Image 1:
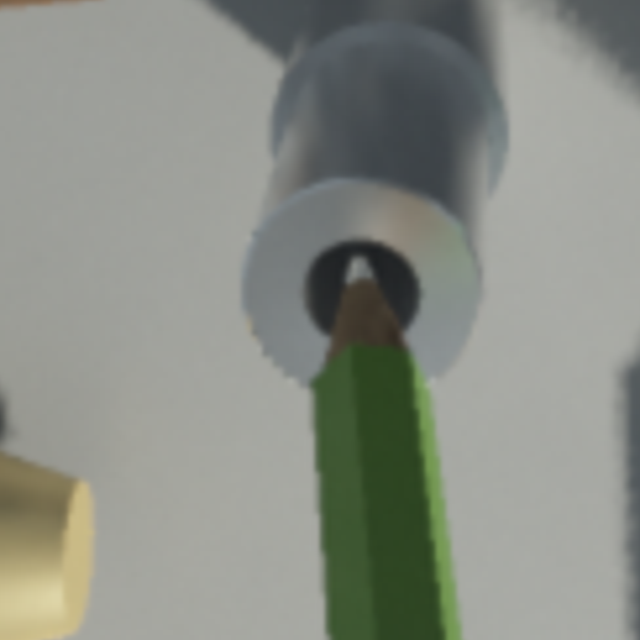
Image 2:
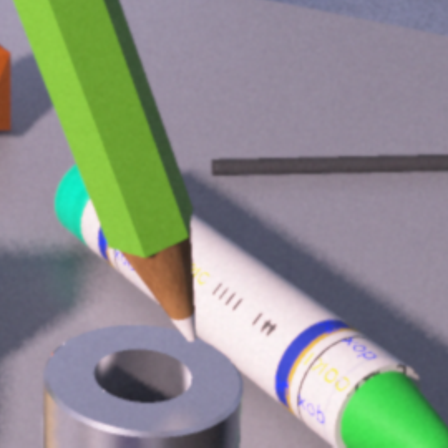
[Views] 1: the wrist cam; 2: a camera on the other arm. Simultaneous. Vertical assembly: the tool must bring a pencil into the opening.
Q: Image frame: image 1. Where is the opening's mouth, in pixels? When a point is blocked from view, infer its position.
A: [361, 294]
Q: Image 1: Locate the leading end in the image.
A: [358, 261]
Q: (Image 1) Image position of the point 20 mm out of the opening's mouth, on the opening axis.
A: [343, 397]
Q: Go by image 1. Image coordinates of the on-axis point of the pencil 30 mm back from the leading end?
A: [385, 539]
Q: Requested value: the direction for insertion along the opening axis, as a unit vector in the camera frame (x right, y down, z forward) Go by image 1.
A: [0.02, -0.36, 0.93]
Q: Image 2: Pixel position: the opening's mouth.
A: [142, 375]
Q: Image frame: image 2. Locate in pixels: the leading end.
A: [192, 338]
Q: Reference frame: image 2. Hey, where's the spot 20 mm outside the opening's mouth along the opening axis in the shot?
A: [147, 204]
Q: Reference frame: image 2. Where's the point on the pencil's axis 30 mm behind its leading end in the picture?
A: [103, 100]
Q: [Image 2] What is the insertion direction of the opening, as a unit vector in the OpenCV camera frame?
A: [0.04, 0.93, 0.38]
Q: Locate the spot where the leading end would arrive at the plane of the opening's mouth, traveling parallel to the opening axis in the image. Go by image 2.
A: [190, 377]
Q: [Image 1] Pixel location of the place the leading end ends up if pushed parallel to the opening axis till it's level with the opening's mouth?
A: [362, 239]
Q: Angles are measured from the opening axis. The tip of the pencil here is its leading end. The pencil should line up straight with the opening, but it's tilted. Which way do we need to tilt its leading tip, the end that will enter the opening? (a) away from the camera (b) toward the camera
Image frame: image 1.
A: a
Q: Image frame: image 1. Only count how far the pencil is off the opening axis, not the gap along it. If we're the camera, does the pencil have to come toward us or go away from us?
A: away from us
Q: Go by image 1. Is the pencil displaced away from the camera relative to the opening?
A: No
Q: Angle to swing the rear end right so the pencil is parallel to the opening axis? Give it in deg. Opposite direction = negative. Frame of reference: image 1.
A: -10
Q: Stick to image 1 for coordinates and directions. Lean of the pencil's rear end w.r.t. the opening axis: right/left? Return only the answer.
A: Right
